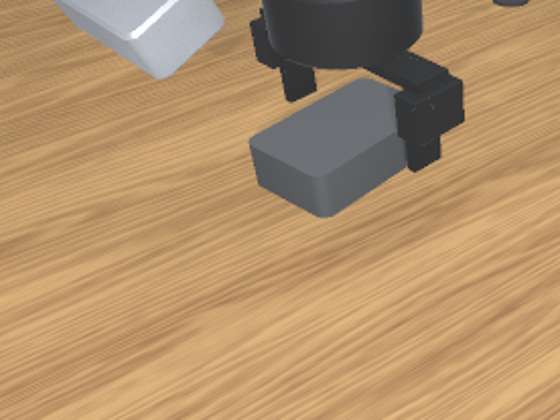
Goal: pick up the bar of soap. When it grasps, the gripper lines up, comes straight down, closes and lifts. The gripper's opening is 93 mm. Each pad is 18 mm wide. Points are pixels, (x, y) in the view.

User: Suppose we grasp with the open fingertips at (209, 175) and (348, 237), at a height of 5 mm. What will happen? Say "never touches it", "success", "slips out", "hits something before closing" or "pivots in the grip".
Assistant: slips out
